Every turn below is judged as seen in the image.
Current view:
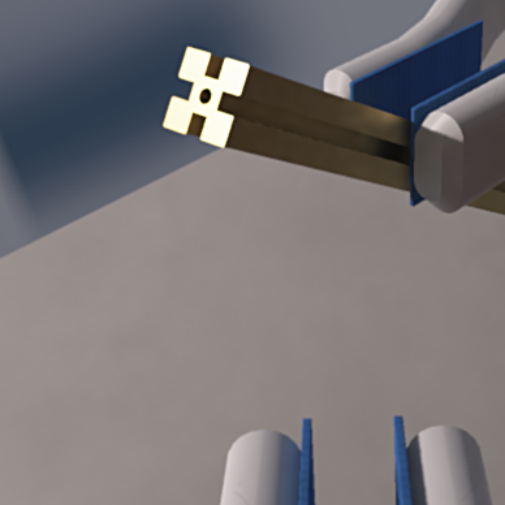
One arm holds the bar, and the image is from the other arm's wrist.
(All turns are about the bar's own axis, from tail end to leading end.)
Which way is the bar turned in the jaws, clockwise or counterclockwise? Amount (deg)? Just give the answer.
6 deg counterclockwise
